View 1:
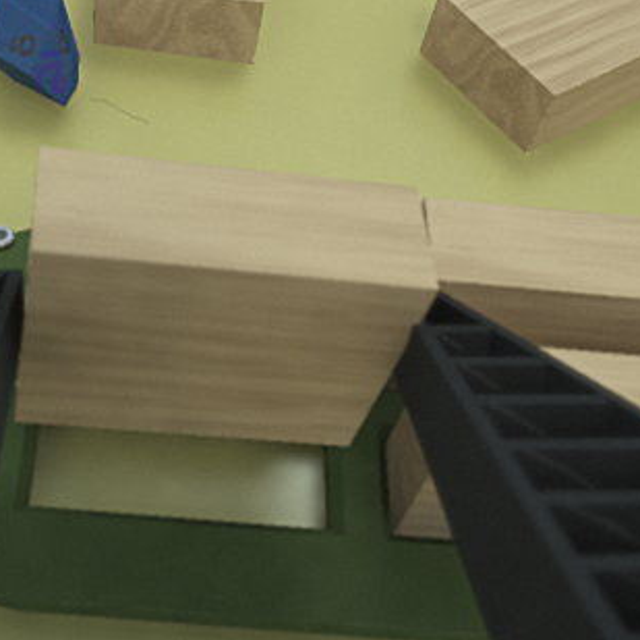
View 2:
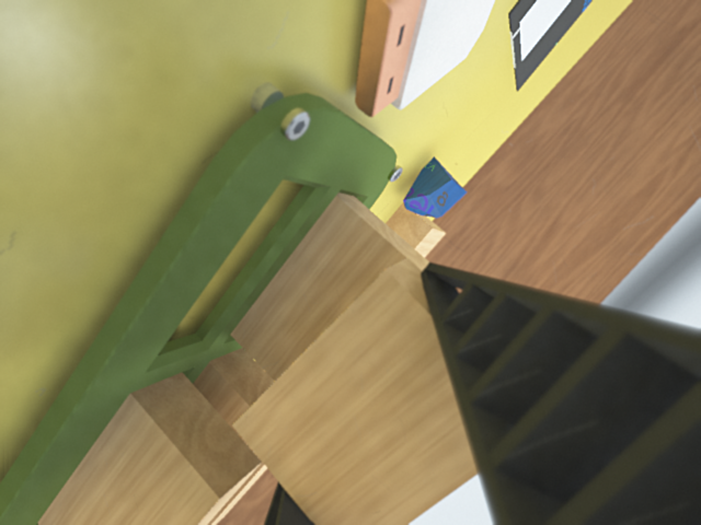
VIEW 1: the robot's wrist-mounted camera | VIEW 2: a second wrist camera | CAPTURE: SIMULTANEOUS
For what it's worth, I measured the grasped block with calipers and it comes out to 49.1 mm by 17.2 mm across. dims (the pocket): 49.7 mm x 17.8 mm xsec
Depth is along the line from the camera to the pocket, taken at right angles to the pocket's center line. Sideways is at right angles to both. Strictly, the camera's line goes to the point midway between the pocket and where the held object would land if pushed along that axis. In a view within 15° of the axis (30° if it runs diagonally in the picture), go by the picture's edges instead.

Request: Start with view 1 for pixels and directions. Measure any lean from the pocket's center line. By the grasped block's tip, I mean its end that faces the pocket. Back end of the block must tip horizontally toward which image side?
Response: Left
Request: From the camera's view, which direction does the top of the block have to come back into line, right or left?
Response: Left
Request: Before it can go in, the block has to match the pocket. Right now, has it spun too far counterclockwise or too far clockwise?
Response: counterclockwise
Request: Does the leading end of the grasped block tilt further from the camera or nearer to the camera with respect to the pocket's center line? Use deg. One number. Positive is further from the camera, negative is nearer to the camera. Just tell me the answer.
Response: -3
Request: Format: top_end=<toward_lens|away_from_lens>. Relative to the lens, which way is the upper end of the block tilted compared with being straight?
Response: top_end=away_from_lens
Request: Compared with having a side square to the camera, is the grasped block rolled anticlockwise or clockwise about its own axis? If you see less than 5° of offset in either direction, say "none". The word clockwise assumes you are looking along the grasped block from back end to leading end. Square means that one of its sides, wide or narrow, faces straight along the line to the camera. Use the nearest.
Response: anticlockwise
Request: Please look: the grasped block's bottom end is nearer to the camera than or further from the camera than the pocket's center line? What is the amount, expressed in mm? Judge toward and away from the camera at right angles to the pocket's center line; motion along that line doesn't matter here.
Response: further, 1 mm
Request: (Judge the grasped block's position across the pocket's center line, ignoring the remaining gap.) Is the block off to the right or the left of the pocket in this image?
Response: The left
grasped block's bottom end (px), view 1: (183, 384)
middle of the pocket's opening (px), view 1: (182, 463)
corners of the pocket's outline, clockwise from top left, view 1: (40, 404), (328, 428), (332, 524), (27, 499)
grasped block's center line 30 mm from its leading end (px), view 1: (224, 254)
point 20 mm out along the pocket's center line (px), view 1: (195, 401)
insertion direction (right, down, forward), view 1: [-0.08, 0.56, 0.83]
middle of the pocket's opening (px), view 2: (240, 277)
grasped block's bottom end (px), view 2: (319, 341)
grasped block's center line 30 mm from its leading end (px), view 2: (418, 451)
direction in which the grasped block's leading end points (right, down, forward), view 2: [-0.68, -0.72, 0.16]
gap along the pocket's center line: 23 mm
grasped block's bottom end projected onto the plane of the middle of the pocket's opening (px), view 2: (247, 270)
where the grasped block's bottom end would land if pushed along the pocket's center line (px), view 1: (171, 457)
